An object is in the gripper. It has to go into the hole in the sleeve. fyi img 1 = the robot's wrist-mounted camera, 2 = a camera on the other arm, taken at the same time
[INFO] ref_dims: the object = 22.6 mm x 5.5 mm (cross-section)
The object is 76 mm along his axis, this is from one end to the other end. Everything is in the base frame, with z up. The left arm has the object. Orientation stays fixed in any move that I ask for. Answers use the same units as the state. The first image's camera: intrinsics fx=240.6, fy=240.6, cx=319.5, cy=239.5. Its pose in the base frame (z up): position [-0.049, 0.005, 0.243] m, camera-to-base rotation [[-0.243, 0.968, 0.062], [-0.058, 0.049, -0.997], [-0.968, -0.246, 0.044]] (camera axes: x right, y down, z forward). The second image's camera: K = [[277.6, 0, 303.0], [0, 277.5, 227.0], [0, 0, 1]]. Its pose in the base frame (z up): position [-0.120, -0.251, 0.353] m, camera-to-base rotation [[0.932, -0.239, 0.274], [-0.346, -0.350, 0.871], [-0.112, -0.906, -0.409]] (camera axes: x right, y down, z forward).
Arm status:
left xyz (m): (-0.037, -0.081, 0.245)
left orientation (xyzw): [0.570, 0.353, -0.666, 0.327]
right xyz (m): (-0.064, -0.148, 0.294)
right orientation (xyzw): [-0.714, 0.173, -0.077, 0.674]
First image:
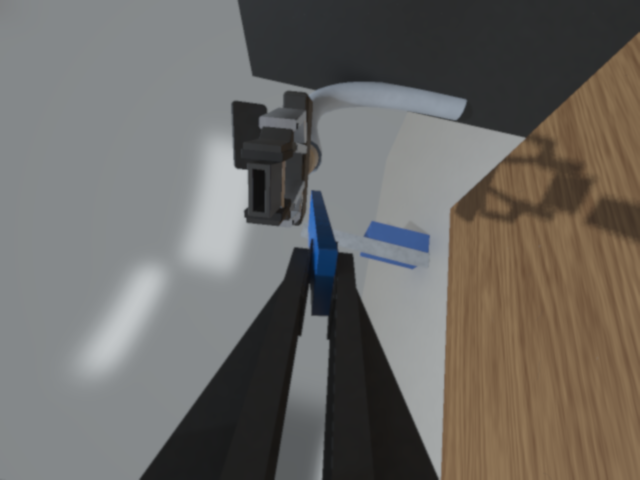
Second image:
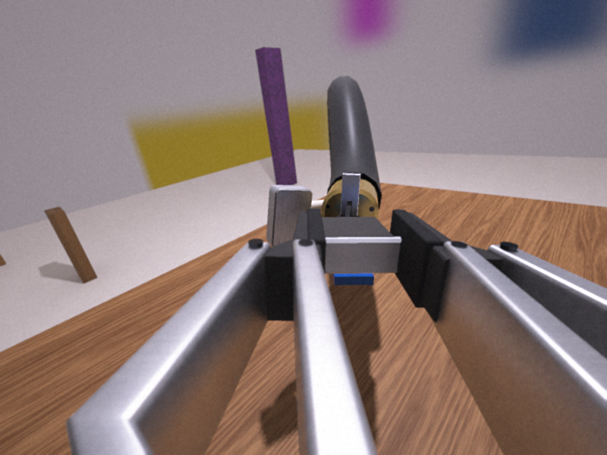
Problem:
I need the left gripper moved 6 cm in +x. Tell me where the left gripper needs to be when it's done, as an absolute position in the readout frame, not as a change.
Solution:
(0.023, -0.081, 0.245)

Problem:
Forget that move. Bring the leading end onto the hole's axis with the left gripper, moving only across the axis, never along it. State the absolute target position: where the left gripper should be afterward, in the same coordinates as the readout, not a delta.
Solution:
(-0.039, -0.078, 0.278)
